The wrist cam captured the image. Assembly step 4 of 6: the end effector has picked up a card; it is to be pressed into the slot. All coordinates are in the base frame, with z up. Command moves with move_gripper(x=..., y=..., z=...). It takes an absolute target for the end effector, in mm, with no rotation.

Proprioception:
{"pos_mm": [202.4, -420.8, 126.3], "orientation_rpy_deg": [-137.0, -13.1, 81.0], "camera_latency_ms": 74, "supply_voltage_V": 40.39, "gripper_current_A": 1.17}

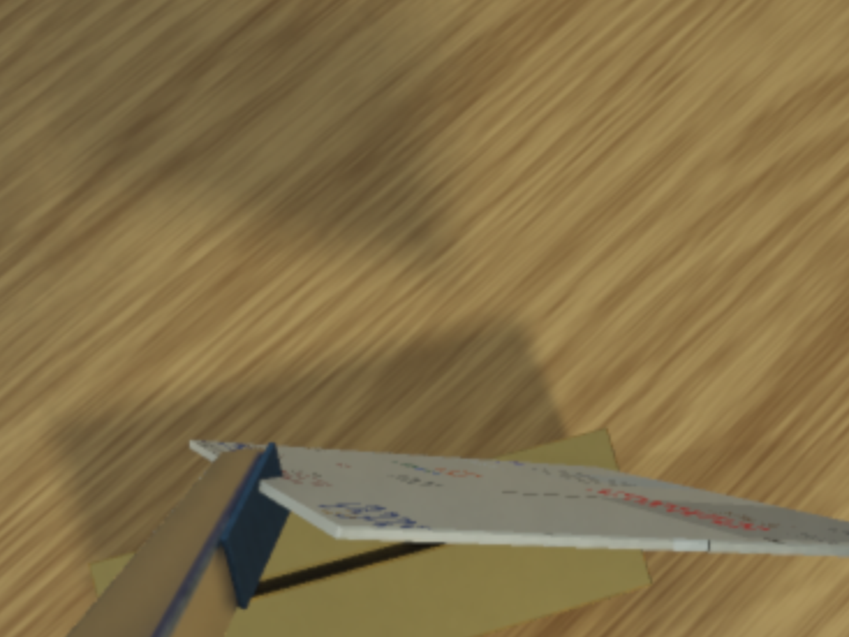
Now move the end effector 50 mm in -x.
move_gripper(x=152.4, y=-420.8, z=126.3)
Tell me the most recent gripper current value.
1.17 A
